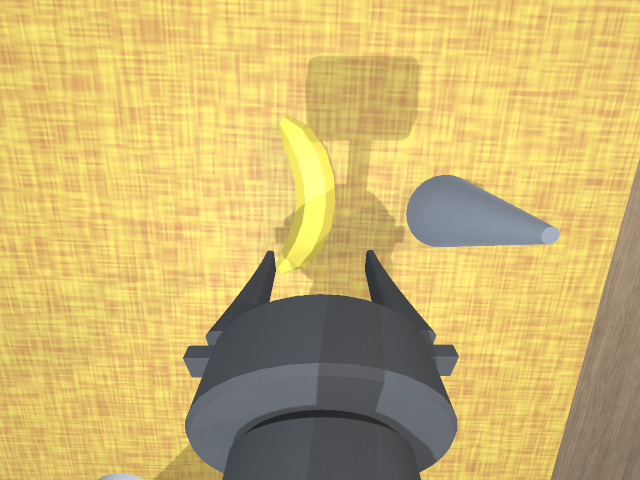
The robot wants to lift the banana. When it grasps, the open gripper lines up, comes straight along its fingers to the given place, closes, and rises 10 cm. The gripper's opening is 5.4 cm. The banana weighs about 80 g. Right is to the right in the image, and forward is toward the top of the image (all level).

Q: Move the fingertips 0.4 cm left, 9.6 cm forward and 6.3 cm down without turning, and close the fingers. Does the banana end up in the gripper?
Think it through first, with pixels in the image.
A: Open fingertips: (279, 115) and (350, 115)
Their height above the table: 3.2 cm
Way in: clear.
Between the pads: nothing. They close 1.0 cm to the side of it.
Answer: No

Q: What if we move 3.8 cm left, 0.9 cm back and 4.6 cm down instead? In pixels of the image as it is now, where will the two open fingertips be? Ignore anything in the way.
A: (236, 255) and (306, 254)

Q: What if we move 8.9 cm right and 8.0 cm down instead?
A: (389, 235) and (449, 235)

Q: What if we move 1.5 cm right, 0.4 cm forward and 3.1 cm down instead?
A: (303, 243) and (379, 242)

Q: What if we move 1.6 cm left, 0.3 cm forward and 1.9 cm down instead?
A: (255, 248) and (336, 248)

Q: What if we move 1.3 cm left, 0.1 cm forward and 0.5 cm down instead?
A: (256, 257) and (343, 256)

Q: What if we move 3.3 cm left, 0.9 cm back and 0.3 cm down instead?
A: (222, 274) and (310, 273)

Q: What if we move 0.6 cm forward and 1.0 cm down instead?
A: (277, 247) and (363, 247)

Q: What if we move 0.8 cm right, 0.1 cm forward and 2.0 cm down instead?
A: (291, 251) and (372, 250)
